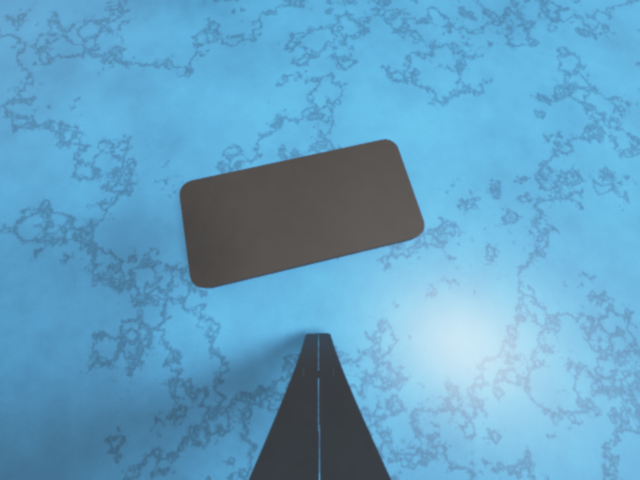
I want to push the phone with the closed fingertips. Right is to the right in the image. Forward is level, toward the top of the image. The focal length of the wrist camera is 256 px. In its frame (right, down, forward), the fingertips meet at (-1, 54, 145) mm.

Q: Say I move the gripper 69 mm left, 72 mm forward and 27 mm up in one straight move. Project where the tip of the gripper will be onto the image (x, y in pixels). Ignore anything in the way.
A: (187, 197)

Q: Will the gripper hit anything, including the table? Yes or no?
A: No
